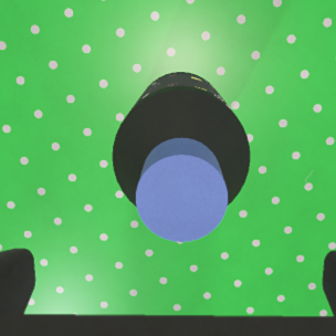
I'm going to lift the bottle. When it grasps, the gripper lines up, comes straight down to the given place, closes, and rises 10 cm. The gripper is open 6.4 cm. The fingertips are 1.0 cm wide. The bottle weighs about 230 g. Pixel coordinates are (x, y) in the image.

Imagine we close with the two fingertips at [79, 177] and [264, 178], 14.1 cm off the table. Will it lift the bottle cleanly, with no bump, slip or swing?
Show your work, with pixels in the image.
Way in: clear.
The fingers overlap it by 2.0 cm from their tips.
Width at the pads: 2.8 cm
Once gripped, the pads press on it head-on.
Weight: about 230 g
Center of mass: [180, 136], 0.0 cm horizontally from the middle of where it's gripped
The pads can hold that.
Answer: Yes
